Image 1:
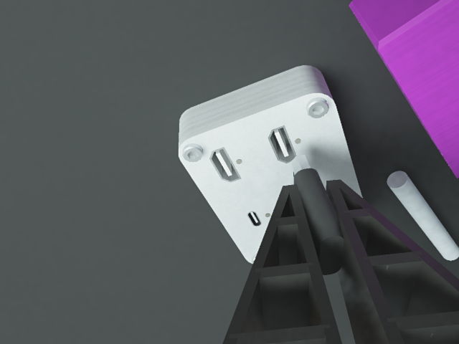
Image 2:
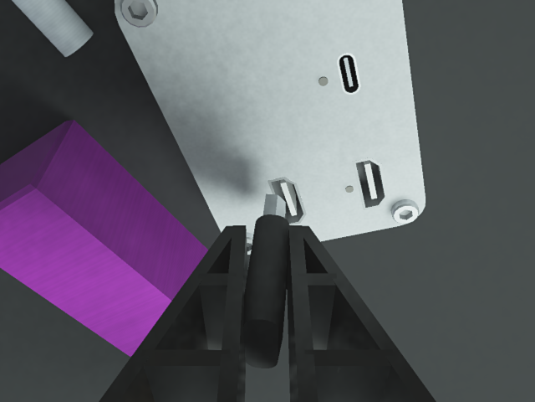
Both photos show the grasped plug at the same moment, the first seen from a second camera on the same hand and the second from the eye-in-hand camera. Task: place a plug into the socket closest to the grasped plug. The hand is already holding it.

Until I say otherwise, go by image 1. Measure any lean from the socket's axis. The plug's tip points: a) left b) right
a

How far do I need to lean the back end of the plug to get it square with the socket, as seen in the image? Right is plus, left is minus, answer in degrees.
-5°

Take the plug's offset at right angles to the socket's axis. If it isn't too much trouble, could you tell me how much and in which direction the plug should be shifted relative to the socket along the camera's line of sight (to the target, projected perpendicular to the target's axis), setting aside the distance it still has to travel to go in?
4.2 mm toward the camera

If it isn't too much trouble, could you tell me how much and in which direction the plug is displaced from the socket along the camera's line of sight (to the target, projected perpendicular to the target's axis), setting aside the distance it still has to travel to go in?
4.2 mm away from the camera

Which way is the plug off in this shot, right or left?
It's off to the right.

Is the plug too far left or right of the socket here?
right

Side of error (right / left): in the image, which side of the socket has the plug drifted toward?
Right

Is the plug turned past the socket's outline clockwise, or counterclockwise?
clockwise

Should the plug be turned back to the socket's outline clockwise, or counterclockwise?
counterclockwise
